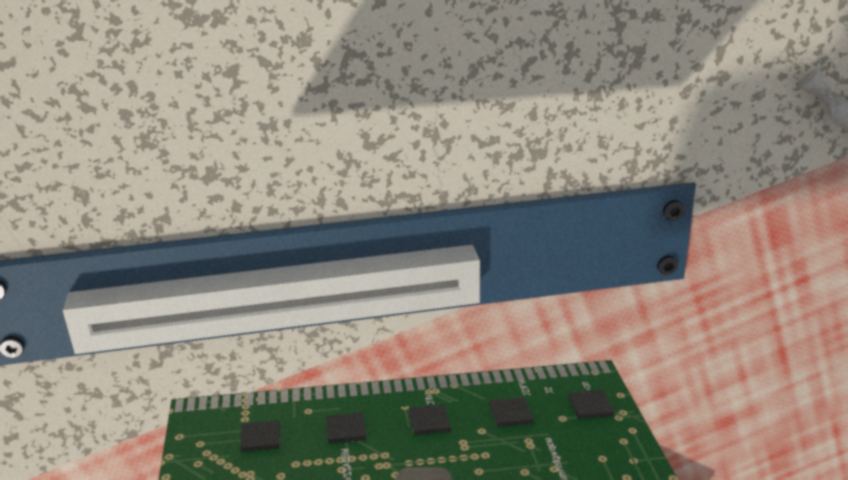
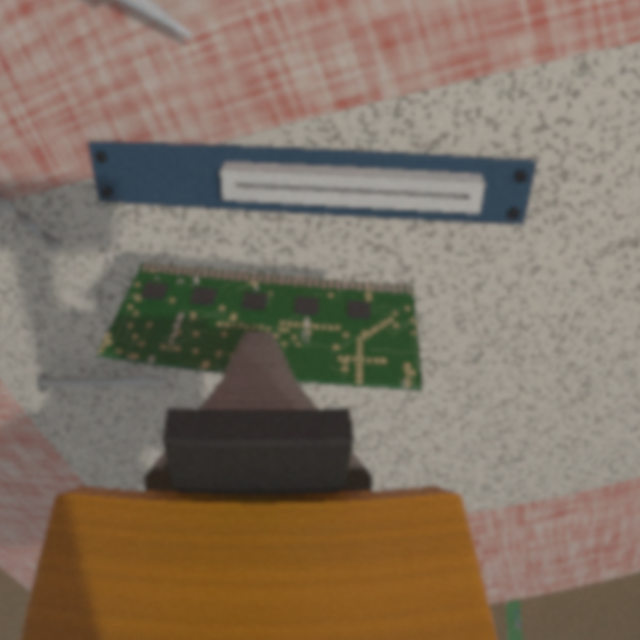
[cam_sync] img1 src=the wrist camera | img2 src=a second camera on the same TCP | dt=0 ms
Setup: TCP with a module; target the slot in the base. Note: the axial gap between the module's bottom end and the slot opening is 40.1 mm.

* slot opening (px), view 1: (280, 306)
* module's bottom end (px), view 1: (398, 381)
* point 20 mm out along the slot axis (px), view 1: (283, 361)
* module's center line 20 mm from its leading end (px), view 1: (412, 455)
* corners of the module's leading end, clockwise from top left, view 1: (181, 397), (601, 359), (601, 366), (182, 404)
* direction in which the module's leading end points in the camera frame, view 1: [-0.14, -0.46, 0.87]
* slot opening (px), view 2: (352, 191)
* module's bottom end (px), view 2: (274, 276)
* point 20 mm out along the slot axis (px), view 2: (350, 222)
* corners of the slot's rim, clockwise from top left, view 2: (238, 183), (465, 195), (464, 200), (239, 188)
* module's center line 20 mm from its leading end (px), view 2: (265, 323)
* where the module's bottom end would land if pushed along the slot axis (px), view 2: (291, 207)
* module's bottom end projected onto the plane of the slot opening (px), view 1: (371, 267)

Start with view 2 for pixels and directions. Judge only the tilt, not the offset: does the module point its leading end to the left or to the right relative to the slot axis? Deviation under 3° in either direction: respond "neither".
neither

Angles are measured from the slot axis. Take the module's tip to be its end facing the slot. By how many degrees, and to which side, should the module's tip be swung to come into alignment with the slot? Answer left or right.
2 degrees, right

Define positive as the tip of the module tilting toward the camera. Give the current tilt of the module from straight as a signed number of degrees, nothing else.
2

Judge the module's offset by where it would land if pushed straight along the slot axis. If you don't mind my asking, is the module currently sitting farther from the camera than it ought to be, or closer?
farther

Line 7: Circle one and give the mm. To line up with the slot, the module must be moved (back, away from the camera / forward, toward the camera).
Forward, toward the camera, 9.4 mm

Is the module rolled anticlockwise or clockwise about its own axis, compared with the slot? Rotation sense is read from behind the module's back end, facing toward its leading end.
clockwise

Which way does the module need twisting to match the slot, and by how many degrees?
Counterclockwise, 2°

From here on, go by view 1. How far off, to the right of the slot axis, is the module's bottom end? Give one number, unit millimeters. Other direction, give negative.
+20.7
